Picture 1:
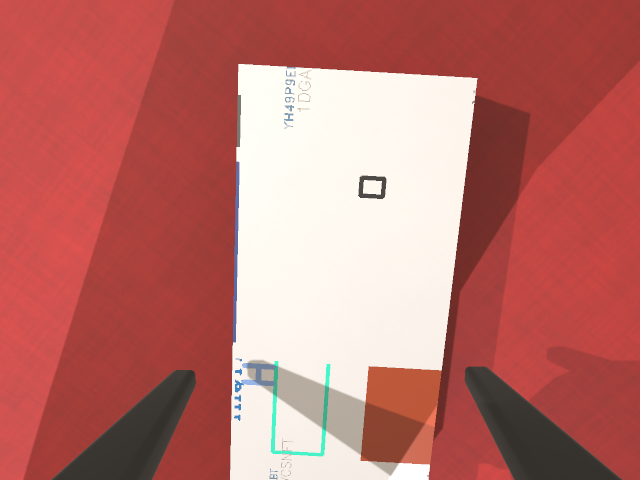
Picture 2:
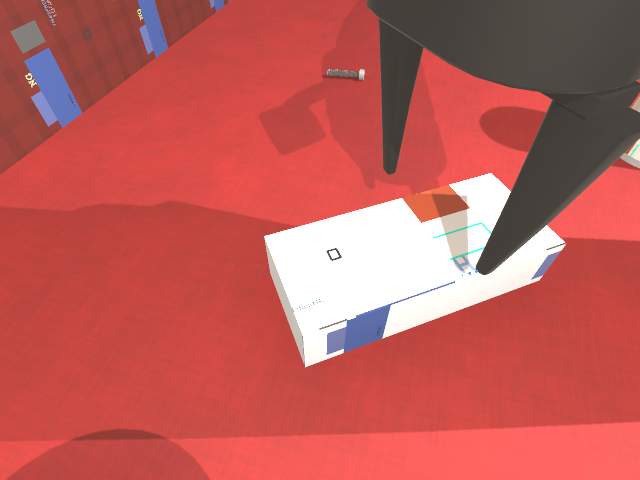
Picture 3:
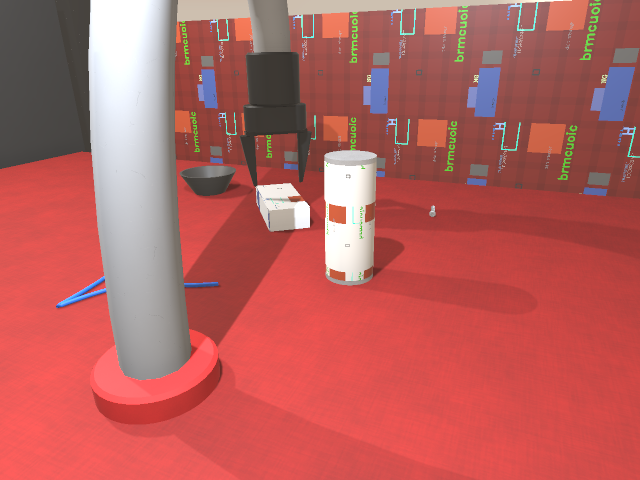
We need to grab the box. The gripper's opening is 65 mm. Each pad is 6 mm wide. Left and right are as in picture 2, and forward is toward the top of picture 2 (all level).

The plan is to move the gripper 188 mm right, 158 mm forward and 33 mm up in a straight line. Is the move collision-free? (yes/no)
no
